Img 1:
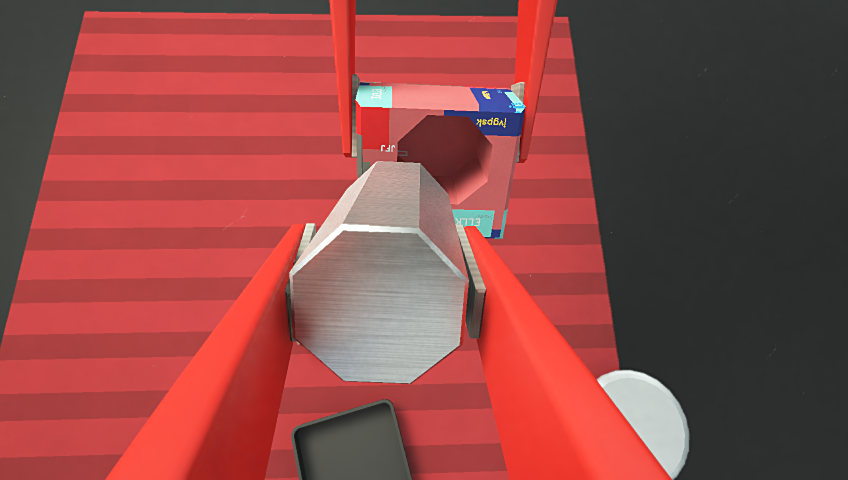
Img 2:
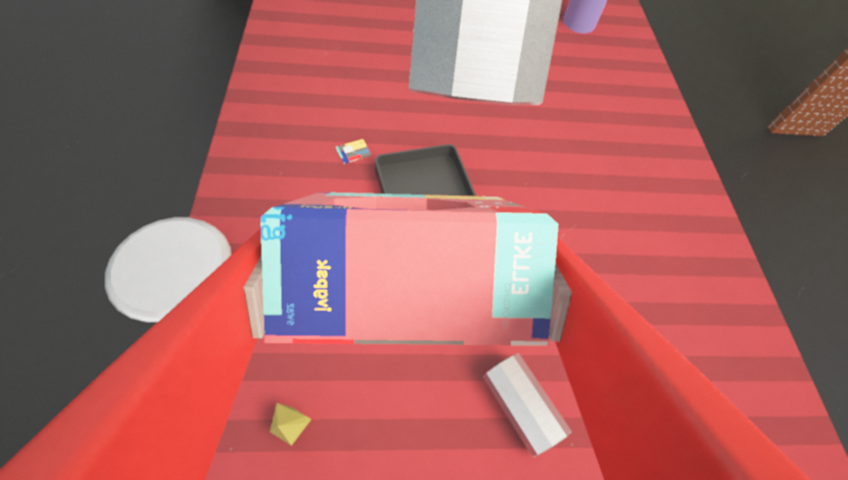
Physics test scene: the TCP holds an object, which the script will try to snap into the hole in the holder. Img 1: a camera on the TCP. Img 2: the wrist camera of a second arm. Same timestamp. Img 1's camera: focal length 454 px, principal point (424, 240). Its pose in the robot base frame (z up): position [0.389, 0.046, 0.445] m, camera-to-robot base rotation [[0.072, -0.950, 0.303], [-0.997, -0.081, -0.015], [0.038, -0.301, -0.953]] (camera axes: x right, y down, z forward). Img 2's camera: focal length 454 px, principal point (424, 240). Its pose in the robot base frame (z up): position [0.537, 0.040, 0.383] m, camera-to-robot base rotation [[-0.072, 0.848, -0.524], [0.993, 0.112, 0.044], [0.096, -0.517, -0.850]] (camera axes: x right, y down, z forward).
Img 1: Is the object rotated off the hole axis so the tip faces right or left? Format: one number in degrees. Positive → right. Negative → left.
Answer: 1
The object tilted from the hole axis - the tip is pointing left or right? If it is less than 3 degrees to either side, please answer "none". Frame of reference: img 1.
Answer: none
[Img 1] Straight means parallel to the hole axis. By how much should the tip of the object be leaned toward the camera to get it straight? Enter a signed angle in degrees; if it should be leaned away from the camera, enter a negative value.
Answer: 13°
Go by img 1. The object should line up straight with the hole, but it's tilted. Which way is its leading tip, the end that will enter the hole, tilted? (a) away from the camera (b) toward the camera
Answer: a
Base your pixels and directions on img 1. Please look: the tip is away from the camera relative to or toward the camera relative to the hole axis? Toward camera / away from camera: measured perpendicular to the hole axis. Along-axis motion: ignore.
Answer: Away
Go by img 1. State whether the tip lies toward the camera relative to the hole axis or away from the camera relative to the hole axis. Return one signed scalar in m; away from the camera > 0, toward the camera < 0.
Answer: 0.004
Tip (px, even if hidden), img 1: (397, 211)
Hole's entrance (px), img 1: (443, 162)
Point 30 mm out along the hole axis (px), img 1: (452, 197)
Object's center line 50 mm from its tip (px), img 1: (386, 270)
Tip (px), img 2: (472, 96)
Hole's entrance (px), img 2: (401, 202)
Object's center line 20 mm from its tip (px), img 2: (483, 10)
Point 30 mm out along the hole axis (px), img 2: (403, 78)
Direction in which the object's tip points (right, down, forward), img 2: [-0.10, 0.92, 0.37]
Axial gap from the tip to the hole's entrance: 0.027 m
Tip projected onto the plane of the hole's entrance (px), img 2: (467, 202)
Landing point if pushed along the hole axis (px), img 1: (396, 177)
